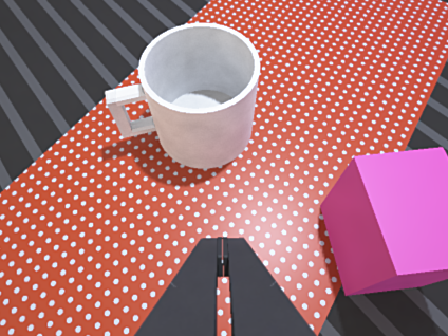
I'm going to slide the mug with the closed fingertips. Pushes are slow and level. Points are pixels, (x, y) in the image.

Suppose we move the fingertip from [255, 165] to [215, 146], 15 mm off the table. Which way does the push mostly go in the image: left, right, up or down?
left

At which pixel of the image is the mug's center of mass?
[196, 105]

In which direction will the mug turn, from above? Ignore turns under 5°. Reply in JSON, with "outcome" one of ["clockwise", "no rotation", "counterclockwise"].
{"outcome": "clockwise"}
